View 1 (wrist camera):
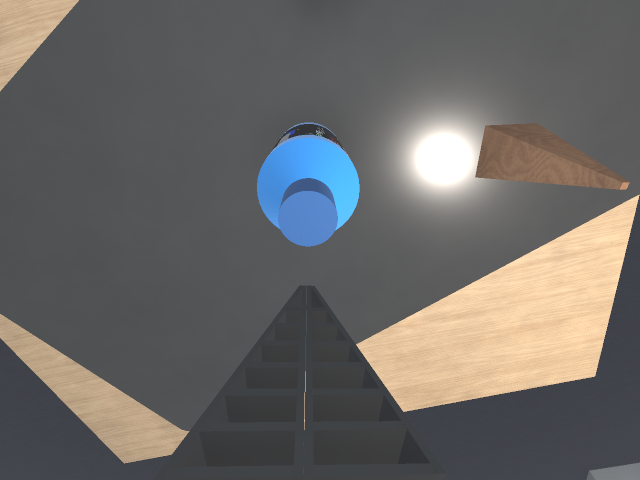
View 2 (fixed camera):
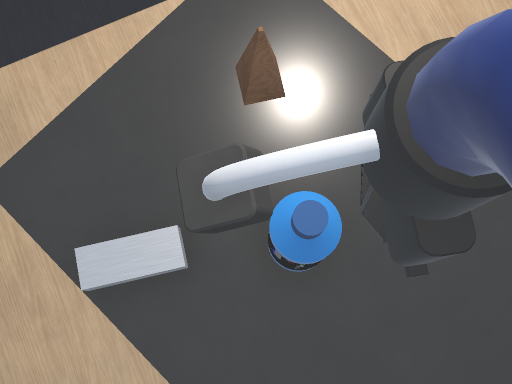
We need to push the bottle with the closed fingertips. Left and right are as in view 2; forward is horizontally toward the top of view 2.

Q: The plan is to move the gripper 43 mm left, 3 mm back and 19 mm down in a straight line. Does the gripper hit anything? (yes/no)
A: yes
